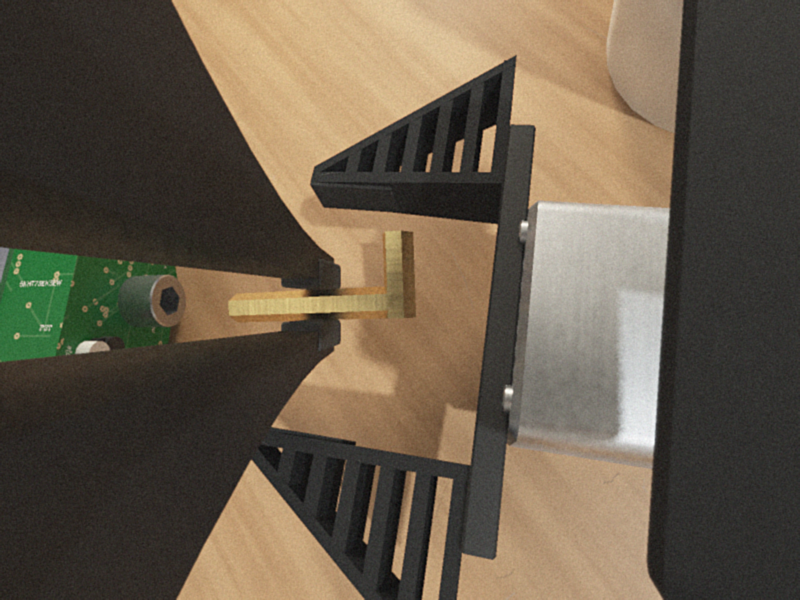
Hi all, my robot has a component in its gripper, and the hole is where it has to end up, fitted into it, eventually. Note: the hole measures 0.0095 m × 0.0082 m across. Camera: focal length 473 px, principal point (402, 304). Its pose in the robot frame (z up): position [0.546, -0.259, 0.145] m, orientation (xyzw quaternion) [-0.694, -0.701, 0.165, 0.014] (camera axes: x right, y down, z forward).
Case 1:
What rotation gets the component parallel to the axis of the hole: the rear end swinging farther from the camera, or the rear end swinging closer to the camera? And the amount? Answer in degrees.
6° farther

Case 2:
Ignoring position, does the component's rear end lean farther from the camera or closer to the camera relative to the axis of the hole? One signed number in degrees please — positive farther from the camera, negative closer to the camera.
-6

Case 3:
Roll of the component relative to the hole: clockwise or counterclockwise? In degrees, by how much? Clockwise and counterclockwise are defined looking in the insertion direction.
15° counterclockwise

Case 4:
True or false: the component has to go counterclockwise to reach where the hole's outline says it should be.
False.

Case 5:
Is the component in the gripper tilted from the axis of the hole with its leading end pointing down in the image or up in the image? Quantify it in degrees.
1° down

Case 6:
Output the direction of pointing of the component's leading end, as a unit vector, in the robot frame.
[-0.01, -0.99, -0.11]

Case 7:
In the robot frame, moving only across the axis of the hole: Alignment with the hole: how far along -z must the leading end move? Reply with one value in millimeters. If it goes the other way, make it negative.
-1.5

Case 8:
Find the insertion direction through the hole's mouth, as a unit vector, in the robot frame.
[0.00, -1.00, 0.00]

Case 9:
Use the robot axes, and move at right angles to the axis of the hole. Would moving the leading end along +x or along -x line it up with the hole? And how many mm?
2.3 mm -x
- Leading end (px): (235, 308)
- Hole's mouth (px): (169, 300)
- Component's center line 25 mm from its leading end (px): (308, 305)

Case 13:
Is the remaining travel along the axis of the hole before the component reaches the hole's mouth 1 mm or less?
No
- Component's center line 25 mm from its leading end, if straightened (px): (312, 306)
